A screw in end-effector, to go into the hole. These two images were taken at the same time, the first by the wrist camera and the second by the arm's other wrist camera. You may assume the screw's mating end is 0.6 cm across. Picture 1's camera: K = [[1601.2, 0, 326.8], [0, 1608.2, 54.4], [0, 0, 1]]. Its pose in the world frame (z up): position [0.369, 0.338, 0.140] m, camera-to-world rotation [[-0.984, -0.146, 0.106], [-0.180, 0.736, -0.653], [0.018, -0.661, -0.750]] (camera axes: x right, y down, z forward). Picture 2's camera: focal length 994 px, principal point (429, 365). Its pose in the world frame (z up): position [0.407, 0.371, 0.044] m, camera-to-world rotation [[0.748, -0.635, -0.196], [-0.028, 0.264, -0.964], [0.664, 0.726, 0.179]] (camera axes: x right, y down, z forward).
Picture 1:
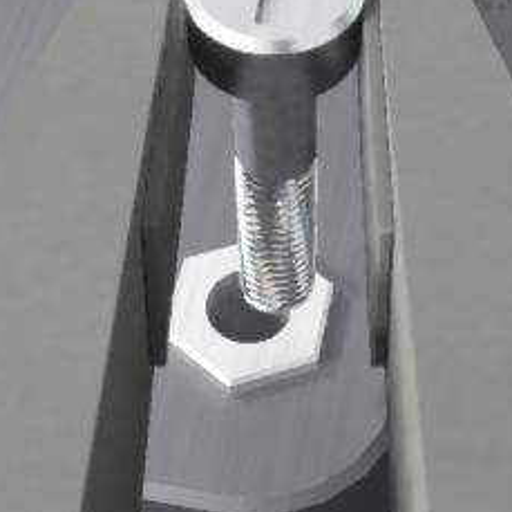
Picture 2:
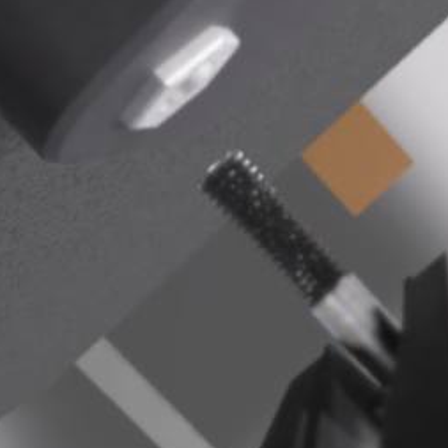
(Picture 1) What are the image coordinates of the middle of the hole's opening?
(249, 305)

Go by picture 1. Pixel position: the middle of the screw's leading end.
(277, 283)

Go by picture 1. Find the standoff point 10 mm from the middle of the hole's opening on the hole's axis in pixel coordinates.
(246, 236)

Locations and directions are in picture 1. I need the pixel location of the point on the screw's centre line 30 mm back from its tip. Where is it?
(275, 24)

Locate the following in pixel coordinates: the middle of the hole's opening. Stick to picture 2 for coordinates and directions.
(188, 86)

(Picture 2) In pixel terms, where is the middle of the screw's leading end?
(216, 166)

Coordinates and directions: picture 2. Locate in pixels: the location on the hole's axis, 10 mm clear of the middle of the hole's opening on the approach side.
(256, 161)

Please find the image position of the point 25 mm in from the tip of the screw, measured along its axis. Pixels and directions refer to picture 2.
(382, 347)

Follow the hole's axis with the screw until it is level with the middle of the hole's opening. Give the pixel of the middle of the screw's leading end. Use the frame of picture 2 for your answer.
(160, 106)

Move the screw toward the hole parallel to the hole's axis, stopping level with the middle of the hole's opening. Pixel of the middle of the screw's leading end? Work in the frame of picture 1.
(278, 336)

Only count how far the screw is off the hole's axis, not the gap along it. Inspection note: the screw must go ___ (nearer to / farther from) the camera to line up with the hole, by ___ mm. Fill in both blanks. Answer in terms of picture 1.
Farther from, 3.0 mm

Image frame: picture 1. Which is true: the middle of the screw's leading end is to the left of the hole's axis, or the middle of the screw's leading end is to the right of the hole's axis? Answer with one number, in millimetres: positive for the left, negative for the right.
-2.3

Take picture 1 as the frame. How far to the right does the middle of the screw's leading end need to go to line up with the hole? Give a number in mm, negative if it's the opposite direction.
-2.3

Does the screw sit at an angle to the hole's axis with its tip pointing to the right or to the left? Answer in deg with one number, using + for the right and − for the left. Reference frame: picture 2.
0.0

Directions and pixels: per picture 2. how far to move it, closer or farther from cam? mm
farther, 1.8 mm
